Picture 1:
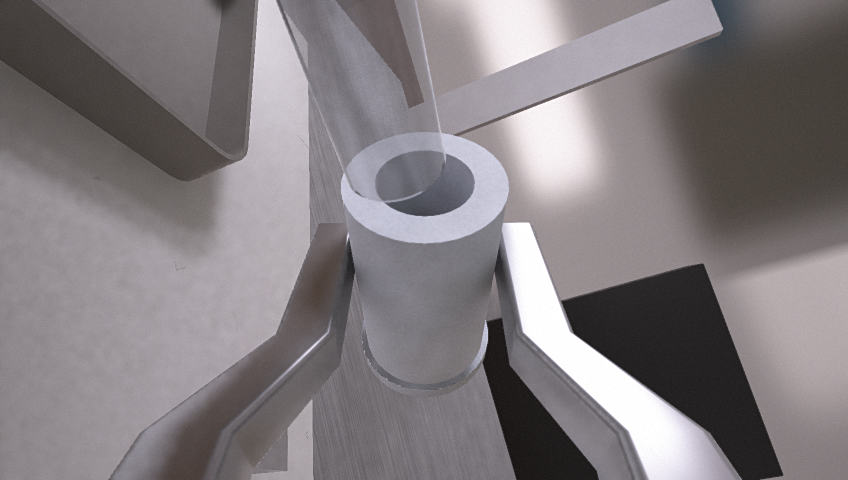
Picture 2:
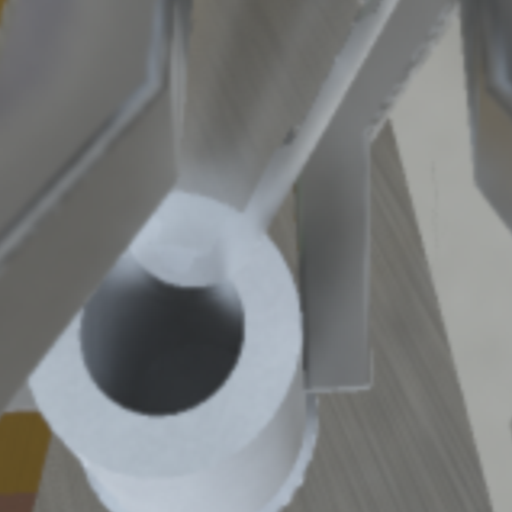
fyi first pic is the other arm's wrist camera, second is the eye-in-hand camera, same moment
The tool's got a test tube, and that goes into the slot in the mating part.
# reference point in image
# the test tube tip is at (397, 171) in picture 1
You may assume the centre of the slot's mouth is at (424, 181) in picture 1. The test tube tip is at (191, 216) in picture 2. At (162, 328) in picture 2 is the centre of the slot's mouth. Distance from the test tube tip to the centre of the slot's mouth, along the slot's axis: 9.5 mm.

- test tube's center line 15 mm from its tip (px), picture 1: (370, 78)
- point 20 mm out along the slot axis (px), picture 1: (424, 75)
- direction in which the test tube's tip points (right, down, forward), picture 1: [0.19, 0.66, 0.73]
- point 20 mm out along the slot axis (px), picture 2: (142, 280)
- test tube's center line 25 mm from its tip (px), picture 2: (222, 139)
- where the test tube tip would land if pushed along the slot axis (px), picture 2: (198, 241)
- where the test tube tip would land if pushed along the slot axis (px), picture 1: (400, 217)
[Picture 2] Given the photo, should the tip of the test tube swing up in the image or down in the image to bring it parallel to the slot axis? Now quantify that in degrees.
1° down
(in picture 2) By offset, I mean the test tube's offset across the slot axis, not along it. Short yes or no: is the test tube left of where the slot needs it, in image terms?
No
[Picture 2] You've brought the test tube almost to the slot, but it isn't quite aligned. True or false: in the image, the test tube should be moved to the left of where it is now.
True
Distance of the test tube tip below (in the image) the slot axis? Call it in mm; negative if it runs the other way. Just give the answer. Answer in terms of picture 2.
-9.2
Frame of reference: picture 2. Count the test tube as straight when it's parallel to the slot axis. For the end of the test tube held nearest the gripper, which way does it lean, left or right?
right
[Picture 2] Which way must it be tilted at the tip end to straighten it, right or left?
right
